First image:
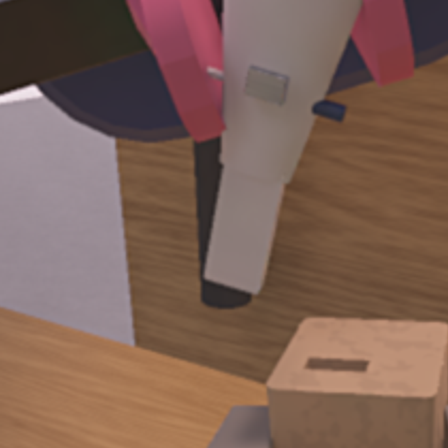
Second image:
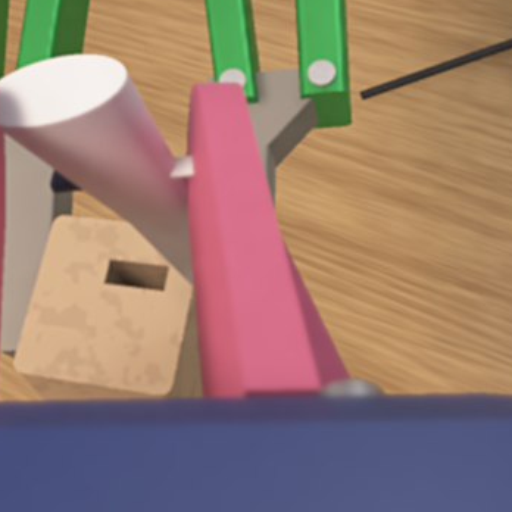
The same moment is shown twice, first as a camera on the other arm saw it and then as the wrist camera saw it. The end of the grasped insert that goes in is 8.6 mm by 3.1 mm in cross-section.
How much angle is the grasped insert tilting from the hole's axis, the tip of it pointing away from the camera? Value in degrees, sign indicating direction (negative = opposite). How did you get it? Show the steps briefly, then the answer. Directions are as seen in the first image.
If it were straight, the grasped insert would be seen about 70° from end-on
It's seen about 65° from end-on
Its back end leans 70 - 65 = 5° nearer to the camera, so its tip points further from the camera
=> +5

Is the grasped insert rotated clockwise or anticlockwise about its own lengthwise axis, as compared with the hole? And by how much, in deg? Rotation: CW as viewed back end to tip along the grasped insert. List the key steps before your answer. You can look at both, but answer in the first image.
Across its tip, its midline runs from [208, 275] to [258, 290]
Matched to the hole, that would run from [208, 274] to [258, 290]
So it's rolled about 2° anticlockwise
=> anticlockwise, 2°

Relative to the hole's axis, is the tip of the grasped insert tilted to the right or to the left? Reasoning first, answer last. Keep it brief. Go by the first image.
Tip at [233, 282]
30 mm back along its center line: [272, 85]
If it were straight, that would be at [211, 75]
The difference has a component of 61.3 px to the right
At about 7.38 px/mm, that's 61.3 / 7.38 = 8.3 mm
Its back end leans asin(8.3 / 30) = 16° that way, so its tip points to the left
=> left

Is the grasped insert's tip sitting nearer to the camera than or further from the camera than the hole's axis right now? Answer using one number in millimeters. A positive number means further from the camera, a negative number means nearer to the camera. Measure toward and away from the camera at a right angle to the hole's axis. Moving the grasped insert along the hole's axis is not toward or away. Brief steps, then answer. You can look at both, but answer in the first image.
The first image: tip at [233, 282], hole at [336, 364]
The second image: tip at [227, 280], hole at [136, 274]
Let g be the gap along the axis, d the offset away from the first image's camera, and s the offset to the right in the first image
s ≈ -14.9 mm
In the first image it looks 13.3 mm out along the axis: 0.9 g + 0.43 d + 0.03 s = 13.3
In the second image it looks -6.4 mm out along the axis: 0.46 g - 0.83 d + 0.32 s = -6.4
Solving: g = 11.3 mm, d = 8.2 mm
=> +8.2

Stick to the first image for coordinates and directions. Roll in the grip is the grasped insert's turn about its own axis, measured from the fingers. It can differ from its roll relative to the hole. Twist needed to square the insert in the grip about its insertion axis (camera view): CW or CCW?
CCW

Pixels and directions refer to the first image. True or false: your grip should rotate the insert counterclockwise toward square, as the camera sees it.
True
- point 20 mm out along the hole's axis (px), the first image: [330, 237]
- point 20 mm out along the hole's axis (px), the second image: [106, 215]
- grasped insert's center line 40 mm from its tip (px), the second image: [79, 123]
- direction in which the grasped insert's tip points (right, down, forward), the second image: [0.49, 0.54, 0.69]
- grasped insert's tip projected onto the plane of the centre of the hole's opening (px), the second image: [237, 312]
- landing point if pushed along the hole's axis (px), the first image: [240, 349]

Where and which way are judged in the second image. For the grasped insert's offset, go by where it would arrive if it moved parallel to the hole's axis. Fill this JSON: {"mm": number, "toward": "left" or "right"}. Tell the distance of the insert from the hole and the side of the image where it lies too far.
{"mm": 11.9, "toward": "right"}

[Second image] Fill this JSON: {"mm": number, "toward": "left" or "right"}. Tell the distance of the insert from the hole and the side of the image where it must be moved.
{"mm": 11.9, "toward": "left"}

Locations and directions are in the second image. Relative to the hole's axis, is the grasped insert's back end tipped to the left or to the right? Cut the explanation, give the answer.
left
